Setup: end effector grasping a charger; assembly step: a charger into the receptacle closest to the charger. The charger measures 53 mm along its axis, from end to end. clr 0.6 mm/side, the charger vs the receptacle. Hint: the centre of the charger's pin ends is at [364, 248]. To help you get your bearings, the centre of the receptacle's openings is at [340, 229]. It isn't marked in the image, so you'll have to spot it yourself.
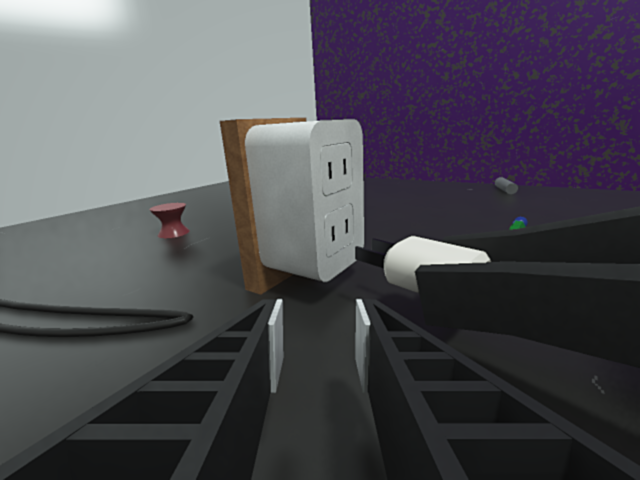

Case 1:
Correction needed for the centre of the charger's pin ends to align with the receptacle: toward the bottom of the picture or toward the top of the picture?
up
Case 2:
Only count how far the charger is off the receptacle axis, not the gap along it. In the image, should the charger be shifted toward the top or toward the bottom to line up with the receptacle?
Toward the top
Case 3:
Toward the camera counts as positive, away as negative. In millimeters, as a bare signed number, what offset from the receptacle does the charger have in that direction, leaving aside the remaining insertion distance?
-3
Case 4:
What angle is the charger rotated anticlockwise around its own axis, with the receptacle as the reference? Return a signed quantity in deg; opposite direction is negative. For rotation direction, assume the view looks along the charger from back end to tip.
0
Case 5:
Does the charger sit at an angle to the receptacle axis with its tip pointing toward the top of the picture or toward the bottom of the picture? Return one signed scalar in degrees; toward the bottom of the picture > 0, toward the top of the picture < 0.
-4
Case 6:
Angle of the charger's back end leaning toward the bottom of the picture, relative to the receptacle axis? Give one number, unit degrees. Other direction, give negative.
4
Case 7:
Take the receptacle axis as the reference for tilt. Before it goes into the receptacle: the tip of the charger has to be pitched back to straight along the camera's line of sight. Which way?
Toward the lens
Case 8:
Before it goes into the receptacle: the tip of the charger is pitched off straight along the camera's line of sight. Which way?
Away from the lens
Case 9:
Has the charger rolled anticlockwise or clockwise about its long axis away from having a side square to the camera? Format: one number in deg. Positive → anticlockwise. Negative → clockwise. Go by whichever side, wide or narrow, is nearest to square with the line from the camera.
27
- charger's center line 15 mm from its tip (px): [391, 256]
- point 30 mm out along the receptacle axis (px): [399, 238]
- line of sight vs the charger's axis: 55°
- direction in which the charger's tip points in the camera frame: [-0.70, -0.21, 0.68]
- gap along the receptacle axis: 13 mm
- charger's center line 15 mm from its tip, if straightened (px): [394, 253]
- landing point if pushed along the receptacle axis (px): [341, 244]
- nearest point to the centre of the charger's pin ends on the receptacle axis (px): [363, 233]
